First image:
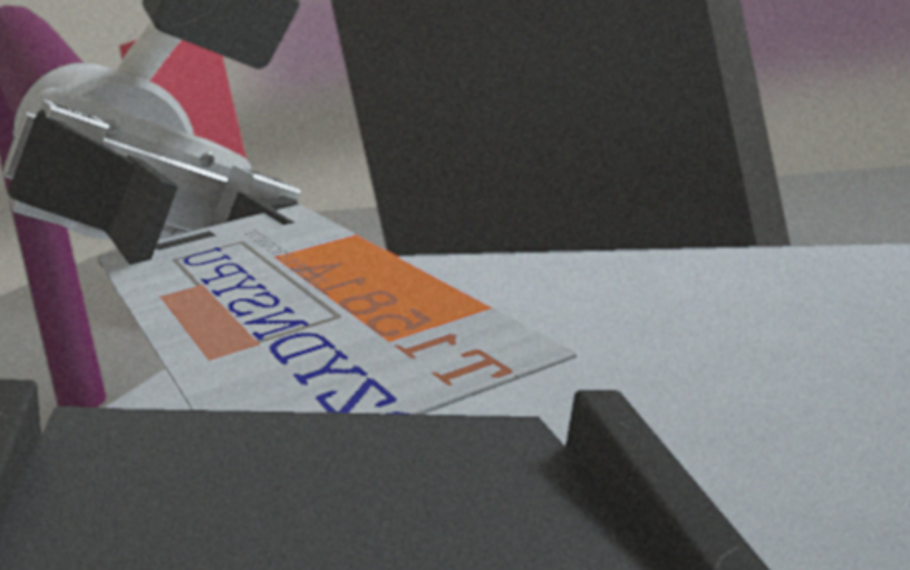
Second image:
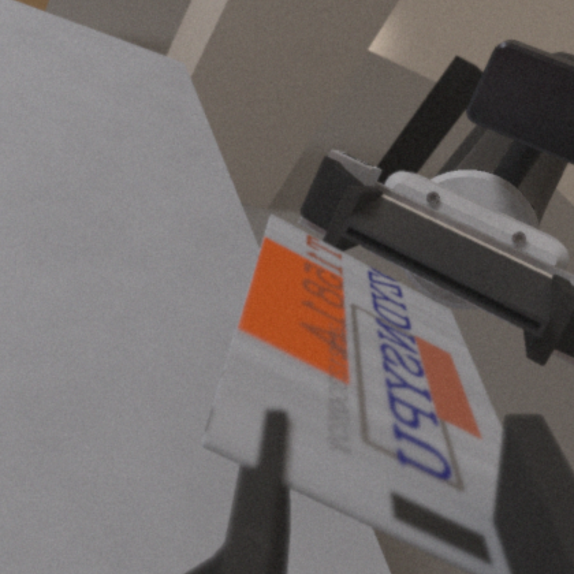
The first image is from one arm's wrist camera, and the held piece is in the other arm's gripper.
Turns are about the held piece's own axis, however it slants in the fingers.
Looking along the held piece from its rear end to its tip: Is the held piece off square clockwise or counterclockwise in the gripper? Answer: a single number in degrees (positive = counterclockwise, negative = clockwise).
-29

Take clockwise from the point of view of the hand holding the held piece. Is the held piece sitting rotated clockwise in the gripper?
Yes

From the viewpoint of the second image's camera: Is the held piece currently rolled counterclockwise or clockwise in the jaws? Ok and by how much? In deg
29 deg clockwise
